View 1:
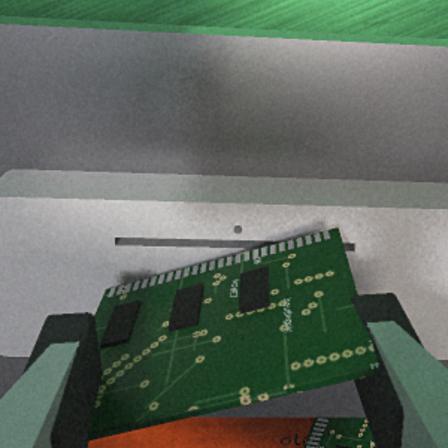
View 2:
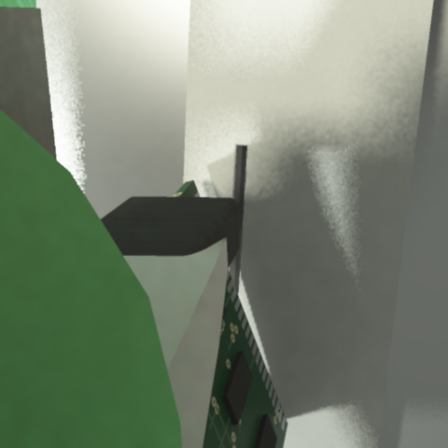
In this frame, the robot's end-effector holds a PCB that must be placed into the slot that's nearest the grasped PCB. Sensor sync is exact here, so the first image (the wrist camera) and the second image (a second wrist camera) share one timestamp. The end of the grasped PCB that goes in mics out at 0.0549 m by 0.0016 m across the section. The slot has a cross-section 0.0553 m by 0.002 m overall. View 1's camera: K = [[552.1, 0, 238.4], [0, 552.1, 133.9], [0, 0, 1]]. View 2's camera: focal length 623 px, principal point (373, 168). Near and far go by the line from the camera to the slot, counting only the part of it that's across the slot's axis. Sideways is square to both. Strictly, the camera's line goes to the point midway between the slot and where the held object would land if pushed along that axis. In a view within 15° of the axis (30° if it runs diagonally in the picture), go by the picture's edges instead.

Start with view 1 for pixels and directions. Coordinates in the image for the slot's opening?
(236, 244)

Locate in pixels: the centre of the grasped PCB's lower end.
(220, 261)

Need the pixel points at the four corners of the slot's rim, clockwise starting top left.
(116, 238), (353, 243), (352, 251), (116, 246)

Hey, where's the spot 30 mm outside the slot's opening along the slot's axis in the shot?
(245, 331)

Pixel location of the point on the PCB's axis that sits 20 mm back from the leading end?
(213, 318)

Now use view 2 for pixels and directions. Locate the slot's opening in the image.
(233, 283)

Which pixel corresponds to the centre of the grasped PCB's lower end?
(240, 310)

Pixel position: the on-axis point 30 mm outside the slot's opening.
(189, 366)

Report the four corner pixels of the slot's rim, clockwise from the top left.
(236, 146), (247, 148), (231, 406), (221, 405)

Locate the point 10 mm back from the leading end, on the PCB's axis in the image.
(228, 340)

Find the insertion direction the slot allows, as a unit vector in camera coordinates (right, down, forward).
[0.00, -0.23, 0.97]

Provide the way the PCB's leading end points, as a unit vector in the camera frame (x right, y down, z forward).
[0.01, -0.32, 0.95]

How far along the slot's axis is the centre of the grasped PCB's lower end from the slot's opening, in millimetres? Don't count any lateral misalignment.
4 mm

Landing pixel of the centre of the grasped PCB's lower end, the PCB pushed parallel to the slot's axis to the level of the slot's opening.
(244, 302)

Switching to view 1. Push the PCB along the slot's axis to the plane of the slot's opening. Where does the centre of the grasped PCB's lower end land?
(219, 253)

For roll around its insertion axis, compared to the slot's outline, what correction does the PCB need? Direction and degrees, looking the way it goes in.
Clockwise 21°

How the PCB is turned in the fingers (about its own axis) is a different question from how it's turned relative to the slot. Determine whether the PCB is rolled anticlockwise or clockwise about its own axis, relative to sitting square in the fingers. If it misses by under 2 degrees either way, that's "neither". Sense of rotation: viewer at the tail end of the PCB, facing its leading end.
anticlockwise

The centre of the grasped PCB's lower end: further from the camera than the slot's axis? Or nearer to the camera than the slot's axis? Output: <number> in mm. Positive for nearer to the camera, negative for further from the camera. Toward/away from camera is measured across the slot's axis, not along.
-2

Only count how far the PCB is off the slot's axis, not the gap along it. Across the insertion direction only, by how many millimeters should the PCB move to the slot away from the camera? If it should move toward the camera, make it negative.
-2 mm

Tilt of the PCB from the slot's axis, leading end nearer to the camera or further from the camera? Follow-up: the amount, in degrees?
1 degree further

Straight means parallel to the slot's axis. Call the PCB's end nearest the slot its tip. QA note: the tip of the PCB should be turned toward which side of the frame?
Left

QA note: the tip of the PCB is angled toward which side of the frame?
Right

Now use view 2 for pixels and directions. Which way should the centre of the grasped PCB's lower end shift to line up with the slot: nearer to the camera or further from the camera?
nearer

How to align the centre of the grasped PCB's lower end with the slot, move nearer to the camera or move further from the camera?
nearer
